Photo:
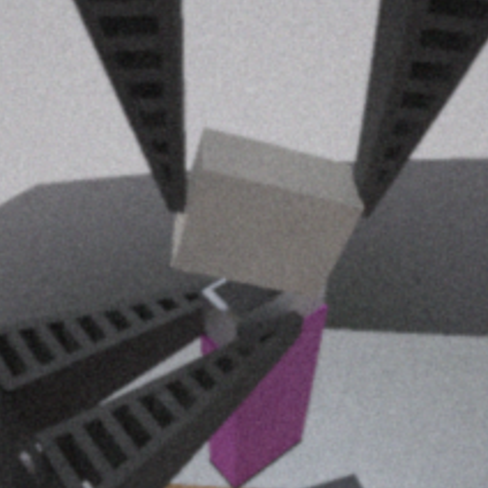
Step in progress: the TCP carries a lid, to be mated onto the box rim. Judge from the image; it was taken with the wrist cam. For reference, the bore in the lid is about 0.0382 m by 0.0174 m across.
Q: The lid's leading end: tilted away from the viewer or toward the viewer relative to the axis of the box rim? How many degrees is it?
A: 6° toward
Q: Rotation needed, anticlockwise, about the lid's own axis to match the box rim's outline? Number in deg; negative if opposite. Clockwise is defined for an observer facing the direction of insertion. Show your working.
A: Across its leading end, its midline runs from (173,244) to (311,273)
Matched to the box rim, that would run from (187,278) to (293,242)
So it's rolled about 38° clockwise
Answer: 38
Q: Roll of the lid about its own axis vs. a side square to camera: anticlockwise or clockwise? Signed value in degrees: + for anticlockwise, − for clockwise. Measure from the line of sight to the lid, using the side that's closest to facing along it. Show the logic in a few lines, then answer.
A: Across its leading end, its midline runs from (173,244) to (311,273)
Square to the camera, that would run from (177,231) to (311,286)
So it's rolled about 17° anticlockwise
Answer: 17
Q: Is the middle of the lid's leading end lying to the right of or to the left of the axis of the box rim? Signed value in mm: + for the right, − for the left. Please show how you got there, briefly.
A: Leading end at (244,259), box rim at (267,277)
Gap along the axis ≈ 10.2 mm
Pushed straight on, it lands at (244,283)
Its miss has a component of 23.2 px to the left
Scale that way ≈ 3.36 px/mm
Offset = 23.2 / 3.36 = 6.9 mm
Answer: -6.9
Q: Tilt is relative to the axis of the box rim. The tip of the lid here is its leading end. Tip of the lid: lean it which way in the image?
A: Right
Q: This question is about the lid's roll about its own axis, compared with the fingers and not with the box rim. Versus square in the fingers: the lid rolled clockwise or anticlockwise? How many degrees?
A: 1° anticlockwise
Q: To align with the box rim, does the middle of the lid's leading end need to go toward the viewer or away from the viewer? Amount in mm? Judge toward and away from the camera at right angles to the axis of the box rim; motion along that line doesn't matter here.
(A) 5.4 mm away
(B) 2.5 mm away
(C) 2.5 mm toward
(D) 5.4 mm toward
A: B
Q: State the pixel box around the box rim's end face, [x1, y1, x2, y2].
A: [202, 236, 329, 324]
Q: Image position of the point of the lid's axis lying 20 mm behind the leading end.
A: (266,204)
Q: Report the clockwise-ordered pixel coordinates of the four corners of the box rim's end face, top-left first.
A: (202,291), (294,236), (329,265), (236,324)
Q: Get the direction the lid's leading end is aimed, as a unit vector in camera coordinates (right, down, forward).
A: [-0.27, 0.69, 0.67]
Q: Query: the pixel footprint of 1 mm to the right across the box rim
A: 3.3
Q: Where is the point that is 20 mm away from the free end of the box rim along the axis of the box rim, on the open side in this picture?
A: (270,228)
